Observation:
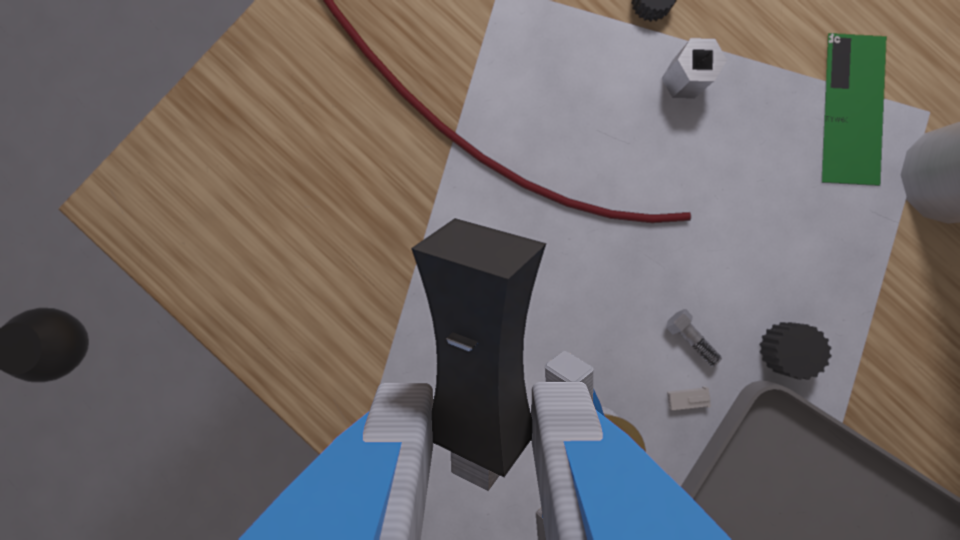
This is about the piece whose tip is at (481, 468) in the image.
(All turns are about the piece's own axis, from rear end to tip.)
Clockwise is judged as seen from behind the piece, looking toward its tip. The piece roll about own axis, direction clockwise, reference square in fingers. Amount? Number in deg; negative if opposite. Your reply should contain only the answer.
32
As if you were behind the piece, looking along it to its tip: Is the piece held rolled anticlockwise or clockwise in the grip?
Clockwise
